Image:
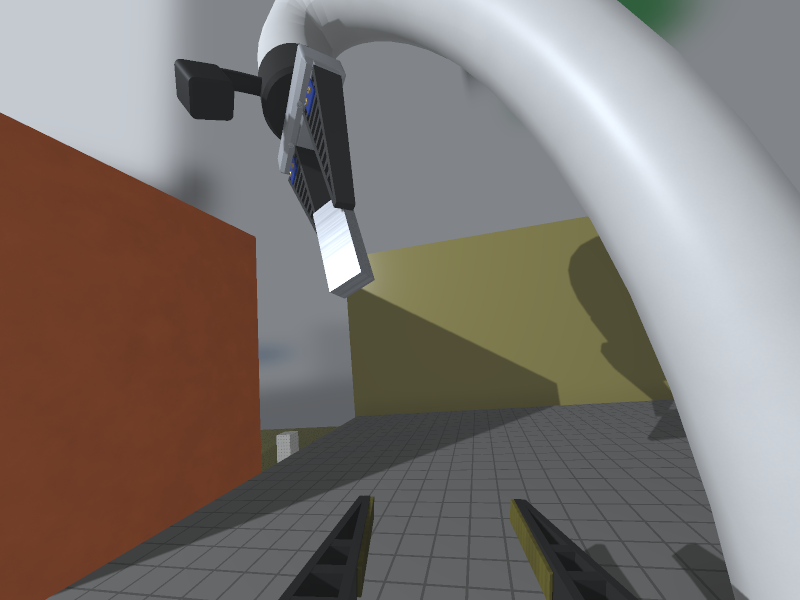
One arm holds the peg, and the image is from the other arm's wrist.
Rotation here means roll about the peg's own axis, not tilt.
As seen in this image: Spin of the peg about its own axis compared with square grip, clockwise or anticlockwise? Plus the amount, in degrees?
Clockwise, 30.3 degrees
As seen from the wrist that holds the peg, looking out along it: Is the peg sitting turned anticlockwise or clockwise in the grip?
Anticlockwise
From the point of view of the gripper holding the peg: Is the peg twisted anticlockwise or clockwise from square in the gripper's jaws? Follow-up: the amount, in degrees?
Anticlockwise, 30.3 degrees
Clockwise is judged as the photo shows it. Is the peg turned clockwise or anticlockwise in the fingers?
Clockwise
